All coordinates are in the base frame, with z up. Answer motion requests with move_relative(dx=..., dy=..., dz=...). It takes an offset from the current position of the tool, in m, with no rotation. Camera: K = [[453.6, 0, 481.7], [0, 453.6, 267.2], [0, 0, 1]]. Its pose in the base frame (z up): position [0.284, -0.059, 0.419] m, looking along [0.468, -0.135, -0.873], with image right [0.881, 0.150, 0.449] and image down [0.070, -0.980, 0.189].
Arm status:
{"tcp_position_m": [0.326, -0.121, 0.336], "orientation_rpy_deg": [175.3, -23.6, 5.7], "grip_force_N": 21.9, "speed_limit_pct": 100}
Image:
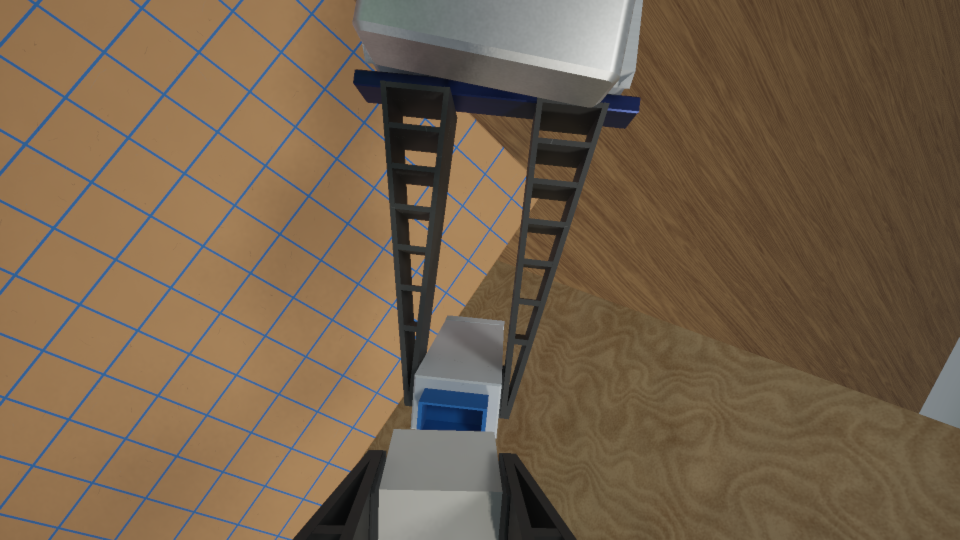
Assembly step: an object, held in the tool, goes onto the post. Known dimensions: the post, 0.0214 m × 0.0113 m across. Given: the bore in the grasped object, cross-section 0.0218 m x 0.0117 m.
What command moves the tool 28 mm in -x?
move_relative(dx=-0.028, dy=0.000, dz=0.000)

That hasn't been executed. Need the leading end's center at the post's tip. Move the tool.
move_relative(dx=0.013, dy=-0.005, dz=-0.024)
